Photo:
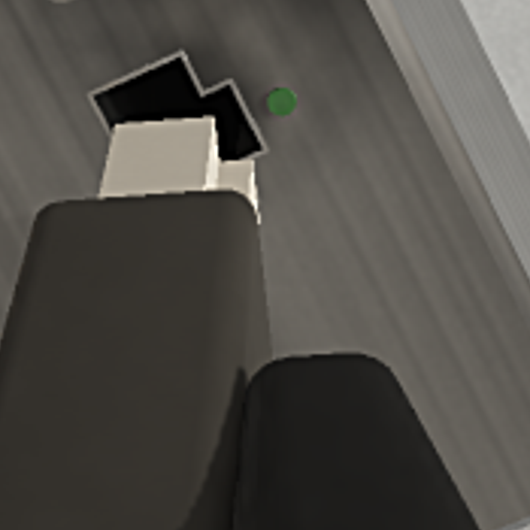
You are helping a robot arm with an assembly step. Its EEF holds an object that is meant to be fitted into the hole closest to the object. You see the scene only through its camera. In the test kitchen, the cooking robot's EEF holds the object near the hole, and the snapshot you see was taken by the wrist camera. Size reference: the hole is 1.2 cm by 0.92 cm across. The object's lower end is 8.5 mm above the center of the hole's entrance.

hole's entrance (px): [174, 148]
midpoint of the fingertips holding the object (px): [125, 469]
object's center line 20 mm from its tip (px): [150, 352]
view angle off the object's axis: 27 deg
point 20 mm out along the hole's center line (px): [145, 265]
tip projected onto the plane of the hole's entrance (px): [185, 151]

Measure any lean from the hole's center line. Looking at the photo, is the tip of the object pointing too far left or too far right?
It's pointing too far left.

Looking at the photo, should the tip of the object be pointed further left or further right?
It should be pointed further right.

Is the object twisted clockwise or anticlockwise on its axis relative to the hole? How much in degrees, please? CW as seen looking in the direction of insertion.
21 deg clockwise

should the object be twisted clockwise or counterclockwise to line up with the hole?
counterclockwise

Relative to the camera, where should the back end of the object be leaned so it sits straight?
Toward the camera
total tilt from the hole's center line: 4 deg
